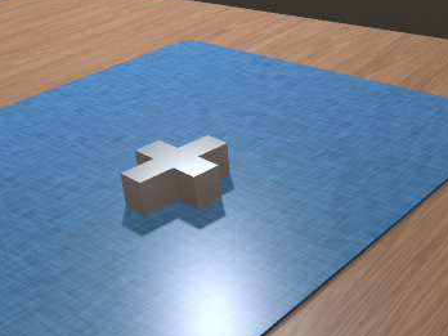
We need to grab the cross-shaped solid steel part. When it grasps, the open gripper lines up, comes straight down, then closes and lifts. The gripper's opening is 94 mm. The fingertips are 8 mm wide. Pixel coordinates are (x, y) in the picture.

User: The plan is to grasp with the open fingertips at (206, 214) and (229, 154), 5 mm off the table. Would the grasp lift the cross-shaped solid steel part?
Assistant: No
